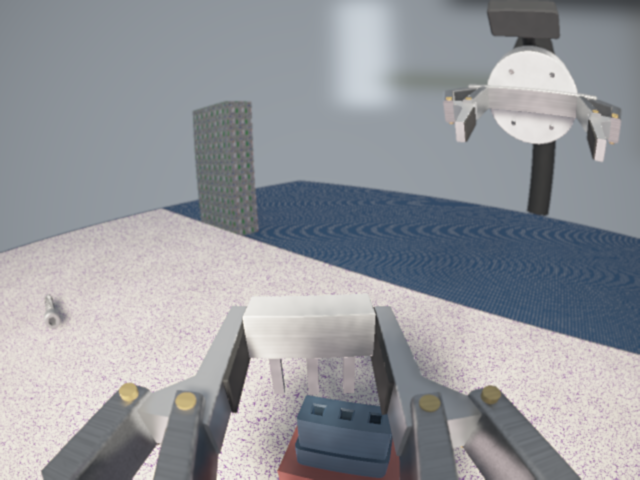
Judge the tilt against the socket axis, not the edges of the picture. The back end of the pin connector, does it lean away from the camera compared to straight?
Yes

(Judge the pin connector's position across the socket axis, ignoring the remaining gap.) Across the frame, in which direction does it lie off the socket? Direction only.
left

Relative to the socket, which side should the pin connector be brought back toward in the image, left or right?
Right

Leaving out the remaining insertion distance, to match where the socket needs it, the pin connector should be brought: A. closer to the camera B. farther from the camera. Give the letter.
B

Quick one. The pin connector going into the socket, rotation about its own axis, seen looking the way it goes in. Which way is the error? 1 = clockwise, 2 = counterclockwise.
2

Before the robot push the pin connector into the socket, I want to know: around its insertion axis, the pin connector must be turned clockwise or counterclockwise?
Clockwise
